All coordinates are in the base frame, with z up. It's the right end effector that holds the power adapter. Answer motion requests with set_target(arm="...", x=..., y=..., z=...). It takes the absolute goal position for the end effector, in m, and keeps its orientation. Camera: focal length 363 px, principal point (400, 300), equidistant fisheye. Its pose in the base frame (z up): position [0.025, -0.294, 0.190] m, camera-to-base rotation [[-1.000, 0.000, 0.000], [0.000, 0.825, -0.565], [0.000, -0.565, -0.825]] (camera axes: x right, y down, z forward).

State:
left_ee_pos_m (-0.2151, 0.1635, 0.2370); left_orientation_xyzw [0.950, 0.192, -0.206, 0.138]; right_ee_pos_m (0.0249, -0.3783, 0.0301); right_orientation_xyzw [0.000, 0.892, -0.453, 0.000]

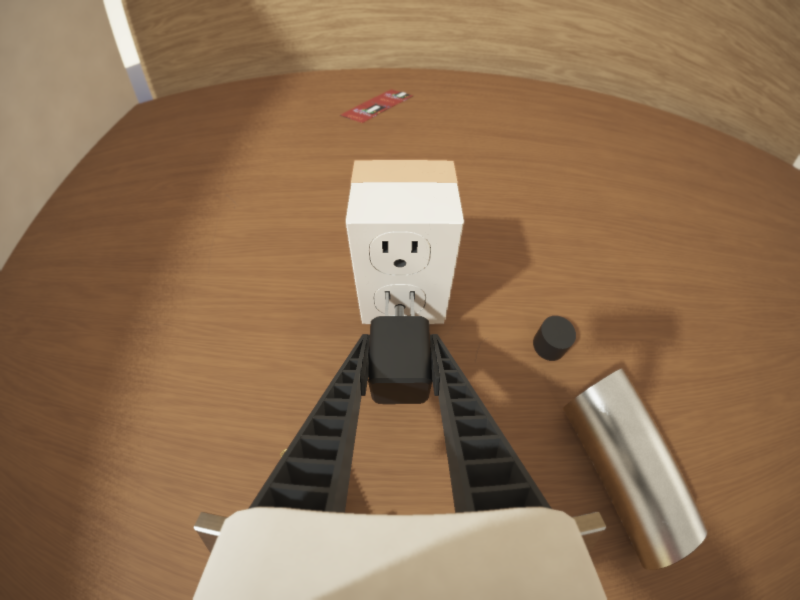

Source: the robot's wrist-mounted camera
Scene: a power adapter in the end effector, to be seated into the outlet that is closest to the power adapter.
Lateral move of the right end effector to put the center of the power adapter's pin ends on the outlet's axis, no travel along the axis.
set_target(arm="right", x=0.0247, y=-0.3783, z=0.0298)
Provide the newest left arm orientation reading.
[0.950, 0.192, -0.206, 0.138]
